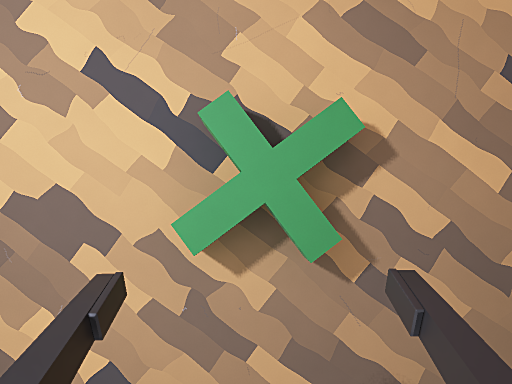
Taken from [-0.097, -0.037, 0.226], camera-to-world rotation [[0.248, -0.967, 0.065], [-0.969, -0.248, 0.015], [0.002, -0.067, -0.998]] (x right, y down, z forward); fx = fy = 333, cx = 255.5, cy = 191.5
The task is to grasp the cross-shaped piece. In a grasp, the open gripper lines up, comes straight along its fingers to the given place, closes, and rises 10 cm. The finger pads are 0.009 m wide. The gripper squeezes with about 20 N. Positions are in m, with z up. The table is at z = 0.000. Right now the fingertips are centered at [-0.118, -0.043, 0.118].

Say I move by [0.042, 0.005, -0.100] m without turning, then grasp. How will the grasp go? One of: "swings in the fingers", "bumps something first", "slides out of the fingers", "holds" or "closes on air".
holds

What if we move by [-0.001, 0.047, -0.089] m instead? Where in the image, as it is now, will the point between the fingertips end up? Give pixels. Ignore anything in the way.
[177, 232]

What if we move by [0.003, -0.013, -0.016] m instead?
[293, 273]

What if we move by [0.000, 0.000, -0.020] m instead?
[255, 270]
